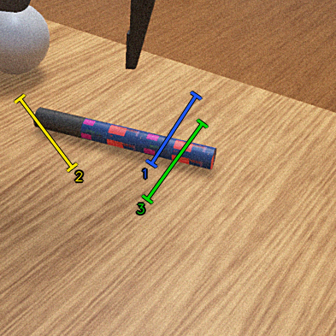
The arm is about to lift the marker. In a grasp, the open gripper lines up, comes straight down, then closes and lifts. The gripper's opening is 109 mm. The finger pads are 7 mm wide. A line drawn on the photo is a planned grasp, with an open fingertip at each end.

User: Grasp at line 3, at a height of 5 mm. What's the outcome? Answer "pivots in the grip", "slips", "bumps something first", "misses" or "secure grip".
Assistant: secure grip
